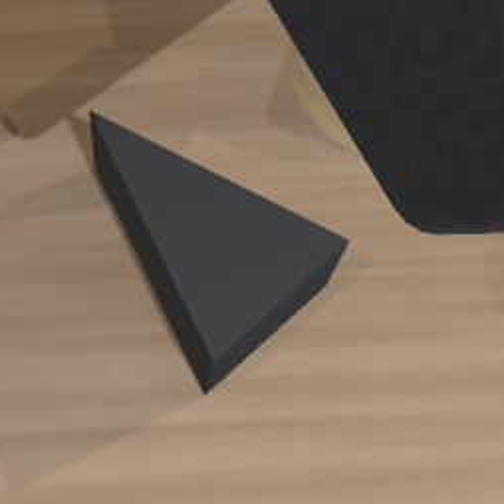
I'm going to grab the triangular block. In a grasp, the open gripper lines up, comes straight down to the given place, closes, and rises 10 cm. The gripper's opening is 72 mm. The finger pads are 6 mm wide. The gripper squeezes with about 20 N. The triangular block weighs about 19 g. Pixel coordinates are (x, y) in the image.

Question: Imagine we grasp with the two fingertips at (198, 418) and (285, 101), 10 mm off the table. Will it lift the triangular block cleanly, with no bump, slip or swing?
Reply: Yes.
